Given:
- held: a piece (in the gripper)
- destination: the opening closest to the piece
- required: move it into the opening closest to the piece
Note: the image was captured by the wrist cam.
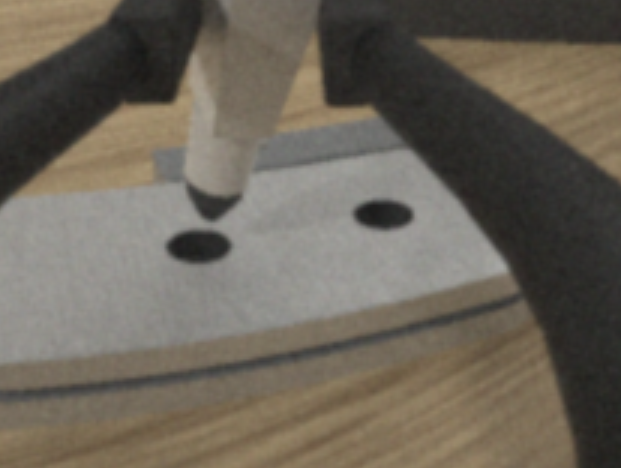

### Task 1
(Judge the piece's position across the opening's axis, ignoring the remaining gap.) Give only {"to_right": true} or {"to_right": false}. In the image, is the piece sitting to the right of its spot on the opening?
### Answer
{"to_right": true}
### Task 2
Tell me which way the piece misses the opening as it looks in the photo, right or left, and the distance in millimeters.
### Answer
Right, 2.4 millimeters
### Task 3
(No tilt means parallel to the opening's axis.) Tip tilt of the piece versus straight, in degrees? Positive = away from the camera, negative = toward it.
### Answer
+5°
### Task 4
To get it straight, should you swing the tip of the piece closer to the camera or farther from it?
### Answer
closer
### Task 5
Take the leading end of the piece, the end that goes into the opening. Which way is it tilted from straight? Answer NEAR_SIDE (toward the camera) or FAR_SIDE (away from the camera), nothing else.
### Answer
FAR_SIDE
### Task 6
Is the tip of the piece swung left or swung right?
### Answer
It's swung left.
